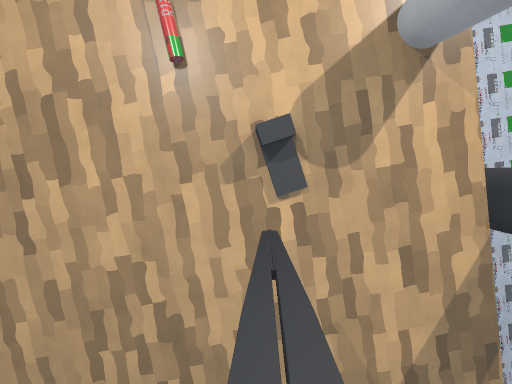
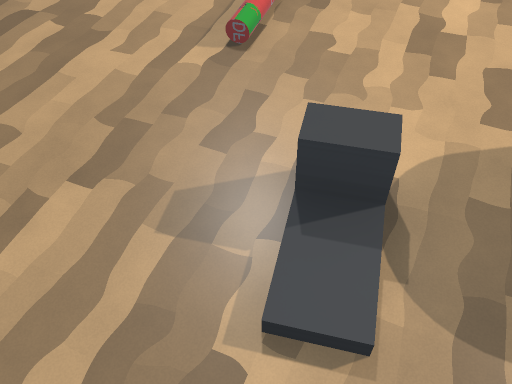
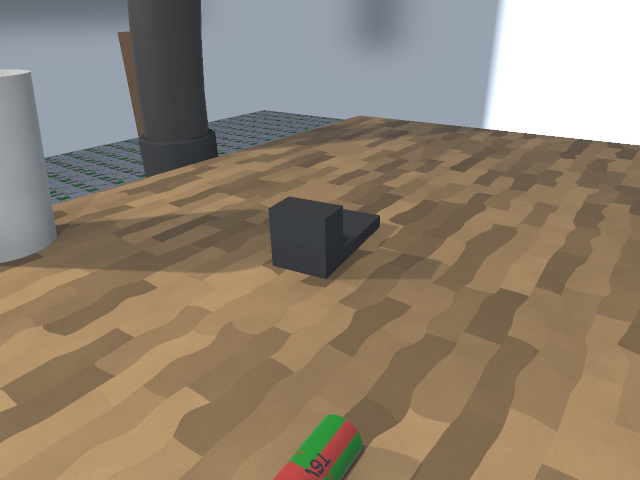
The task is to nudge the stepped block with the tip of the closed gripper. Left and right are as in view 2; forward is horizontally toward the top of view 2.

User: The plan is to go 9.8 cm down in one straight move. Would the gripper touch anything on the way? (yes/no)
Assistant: no
